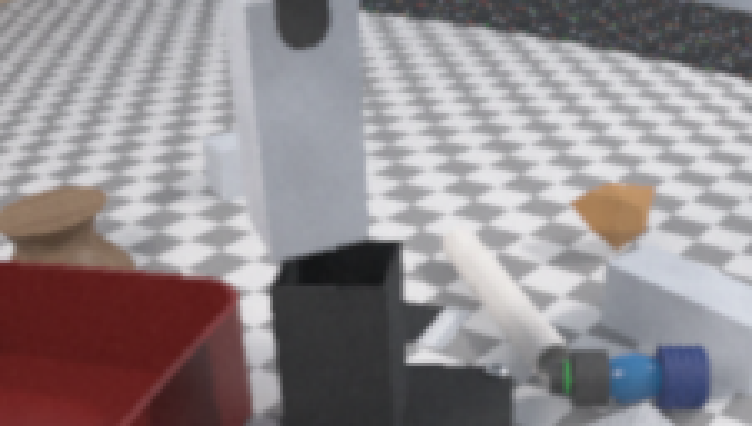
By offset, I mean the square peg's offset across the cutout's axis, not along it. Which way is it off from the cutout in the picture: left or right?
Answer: Left
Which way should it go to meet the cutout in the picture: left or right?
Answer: Right
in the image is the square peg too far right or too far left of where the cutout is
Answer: too far left
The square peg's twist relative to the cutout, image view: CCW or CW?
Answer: CCW
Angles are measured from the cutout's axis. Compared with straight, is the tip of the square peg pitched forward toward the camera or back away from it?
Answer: The tip is pitched back away from the camera.
